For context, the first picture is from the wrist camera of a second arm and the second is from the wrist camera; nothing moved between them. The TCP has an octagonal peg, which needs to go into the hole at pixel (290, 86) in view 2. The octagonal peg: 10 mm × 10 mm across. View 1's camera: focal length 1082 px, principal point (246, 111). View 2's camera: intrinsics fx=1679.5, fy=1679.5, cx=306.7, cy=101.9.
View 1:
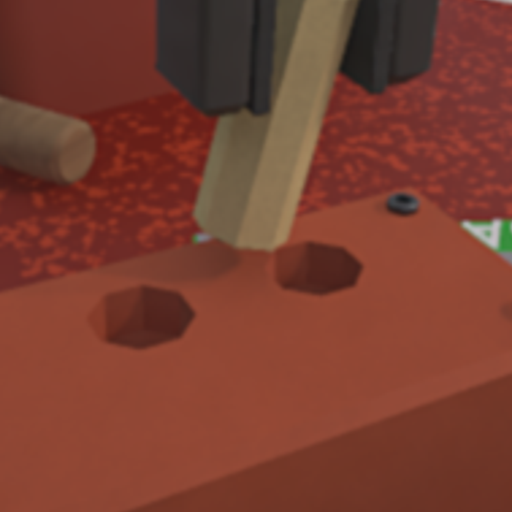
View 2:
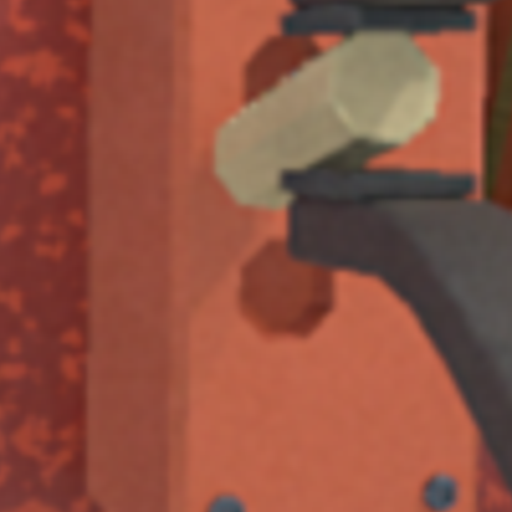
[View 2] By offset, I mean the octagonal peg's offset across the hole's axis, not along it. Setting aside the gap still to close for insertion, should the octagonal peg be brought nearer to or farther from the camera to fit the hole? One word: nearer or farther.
farther
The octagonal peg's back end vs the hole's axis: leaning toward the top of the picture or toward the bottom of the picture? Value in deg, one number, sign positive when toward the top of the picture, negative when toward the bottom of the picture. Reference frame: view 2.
15.8
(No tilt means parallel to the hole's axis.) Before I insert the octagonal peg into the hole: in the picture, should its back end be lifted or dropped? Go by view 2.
Dropped
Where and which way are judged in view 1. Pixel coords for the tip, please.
(239, 230)
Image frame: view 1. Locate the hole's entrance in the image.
(314, 267)
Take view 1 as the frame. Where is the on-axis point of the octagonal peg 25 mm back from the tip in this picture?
(298, 19)
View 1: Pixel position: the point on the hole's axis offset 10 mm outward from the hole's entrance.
(317, 190)
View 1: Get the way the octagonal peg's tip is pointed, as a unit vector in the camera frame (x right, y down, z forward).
[-0.25, 0.92, 0.29]
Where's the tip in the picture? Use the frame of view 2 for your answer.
(261, 158)
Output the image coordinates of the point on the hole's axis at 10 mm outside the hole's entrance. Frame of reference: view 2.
(329, 88)
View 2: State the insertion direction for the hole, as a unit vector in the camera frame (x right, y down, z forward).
[-0.39, -0.03, 0.92]
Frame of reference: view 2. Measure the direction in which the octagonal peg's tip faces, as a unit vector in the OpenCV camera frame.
[-0.38, 0.25, 0.89]
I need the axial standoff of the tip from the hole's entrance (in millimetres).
4 mm
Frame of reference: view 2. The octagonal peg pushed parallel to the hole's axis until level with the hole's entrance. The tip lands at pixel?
(246, 156)
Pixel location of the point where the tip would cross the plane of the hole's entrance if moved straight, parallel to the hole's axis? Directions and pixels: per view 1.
(239, 262)
